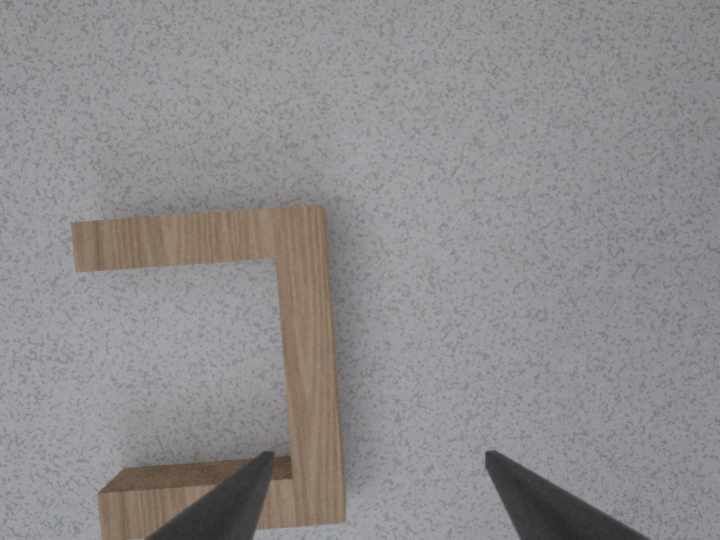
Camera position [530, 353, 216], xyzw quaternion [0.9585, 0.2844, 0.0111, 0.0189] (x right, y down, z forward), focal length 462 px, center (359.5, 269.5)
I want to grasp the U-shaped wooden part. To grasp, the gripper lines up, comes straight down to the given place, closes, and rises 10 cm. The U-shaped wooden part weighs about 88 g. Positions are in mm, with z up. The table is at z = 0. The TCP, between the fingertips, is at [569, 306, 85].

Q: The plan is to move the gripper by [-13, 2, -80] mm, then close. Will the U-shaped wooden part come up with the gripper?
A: Yes.

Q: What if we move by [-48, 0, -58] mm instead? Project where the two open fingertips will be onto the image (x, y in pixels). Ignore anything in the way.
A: [201, 334] and [349, 334]

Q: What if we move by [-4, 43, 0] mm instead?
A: [343, 326] and [555, 326]
